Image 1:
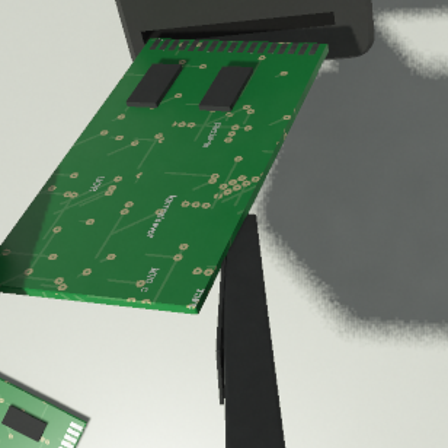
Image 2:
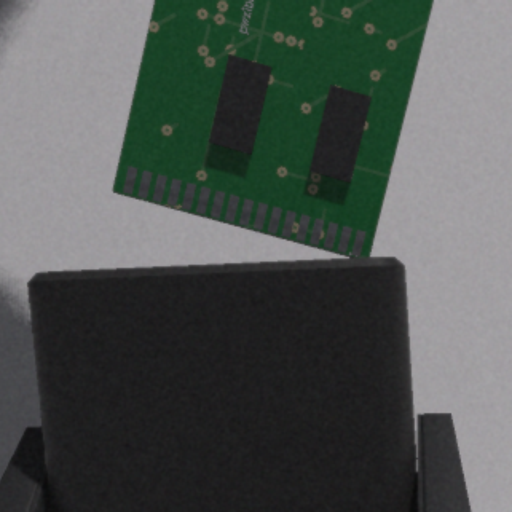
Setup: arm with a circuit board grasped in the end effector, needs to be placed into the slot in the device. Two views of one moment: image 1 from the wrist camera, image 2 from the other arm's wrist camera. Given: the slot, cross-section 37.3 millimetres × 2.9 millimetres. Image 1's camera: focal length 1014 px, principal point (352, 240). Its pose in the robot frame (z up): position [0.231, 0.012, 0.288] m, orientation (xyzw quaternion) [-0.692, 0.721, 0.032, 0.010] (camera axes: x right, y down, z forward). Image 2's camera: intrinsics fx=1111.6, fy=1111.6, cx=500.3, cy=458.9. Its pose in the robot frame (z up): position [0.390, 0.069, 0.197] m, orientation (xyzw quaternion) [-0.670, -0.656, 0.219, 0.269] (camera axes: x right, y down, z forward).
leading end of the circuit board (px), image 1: (237, 44)
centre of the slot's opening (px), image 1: (238, 28)
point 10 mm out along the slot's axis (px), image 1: (236, 57)
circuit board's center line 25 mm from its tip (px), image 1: (188, 123)
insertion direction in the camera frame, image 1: [-0.05, -0.69, 0.72]
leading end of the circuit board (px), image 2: (243, 228)
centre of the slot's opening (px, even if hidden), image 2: (247, 268)
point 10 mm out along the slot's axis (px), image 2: (241, 196)
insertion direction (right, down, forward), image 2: [0.05, 0.99, 0.13]
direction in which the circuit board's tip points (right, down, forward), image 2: [-0.26, 0.96, 0.11]
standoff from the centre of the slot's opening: 6 mm
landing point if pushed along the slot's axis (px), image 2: (246, 268)
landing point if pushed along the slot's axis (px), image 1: (238, 28)
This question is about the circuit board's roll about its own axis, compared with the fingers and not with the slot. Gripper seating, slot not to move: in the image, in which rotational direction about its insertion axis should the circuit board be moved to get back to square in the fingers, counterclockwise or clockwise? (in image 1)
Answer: Clockwise
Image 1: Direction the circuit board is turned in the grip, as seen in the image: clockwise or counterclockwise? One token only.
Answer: counterclockwise
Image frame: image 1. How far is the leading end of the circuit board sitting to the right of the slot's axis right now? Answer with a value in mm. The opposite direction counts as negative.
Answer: 0
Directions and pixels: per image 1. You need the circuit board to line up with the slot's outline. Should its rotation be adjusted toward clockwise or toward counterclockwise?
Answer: It should be adjusted toward clockwise.
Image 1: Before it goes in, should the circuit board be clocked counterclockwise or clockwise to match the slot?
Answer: clockwise
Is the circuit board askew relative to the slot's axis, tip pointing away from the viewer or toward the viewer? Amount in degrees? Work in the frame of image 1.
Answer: toward, 3 deg
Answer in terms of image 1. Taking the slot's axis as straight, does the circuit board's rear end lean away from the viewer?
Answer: yes
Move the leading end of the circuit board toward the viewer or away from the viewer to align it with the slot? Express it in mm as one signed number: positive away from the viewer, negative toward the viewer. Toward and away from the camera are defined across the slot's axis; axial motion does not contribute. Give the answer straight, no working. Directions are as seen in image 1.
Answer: 0
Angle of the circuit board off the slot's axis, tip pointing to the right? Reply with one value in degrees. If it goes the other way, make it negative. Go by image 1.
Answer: 17
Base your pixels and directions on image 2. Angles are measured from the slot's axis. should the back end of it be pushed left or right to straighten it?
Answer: left
